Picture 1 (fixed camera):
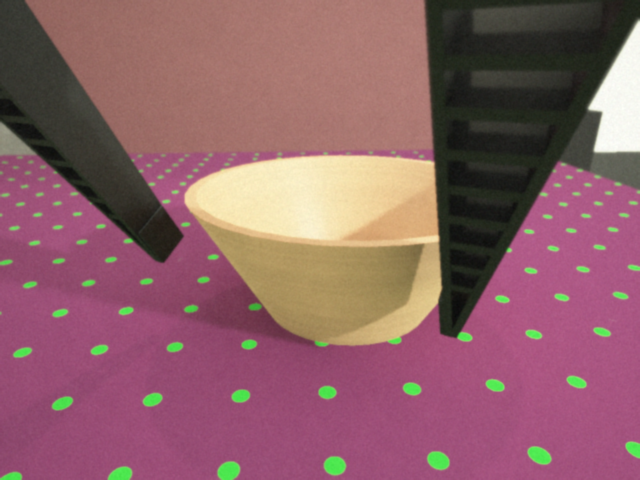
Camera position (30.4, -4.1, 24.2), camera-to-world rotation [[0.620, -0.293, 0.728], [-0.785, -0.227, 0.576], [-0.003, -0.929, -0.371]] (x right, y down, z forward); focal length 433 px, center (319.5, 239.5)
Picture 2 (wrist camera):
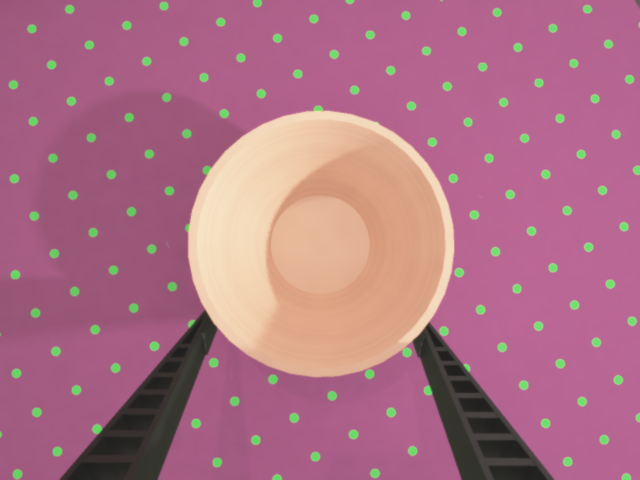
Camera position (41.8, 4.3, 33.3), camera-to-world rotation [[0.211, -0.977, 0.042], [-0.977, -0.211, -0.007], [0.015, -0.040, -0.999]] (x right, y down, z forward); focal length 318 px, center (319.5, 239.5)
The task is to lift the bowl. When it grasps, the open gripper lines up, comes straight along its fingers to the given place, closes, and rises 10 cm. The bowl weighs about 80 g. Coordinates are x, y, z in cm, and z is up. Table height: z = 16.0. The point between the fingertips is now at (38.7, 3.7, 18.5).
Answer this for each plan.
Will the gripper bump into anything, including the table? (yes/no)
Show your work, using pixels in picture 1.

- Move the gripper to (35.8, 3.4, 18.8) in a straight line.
Path of the gripper's tip: (289, 276) to (214, 311)
Height above the table: 2.5 cm to 2.8 cm
Nothing is in the way.
Answer: no
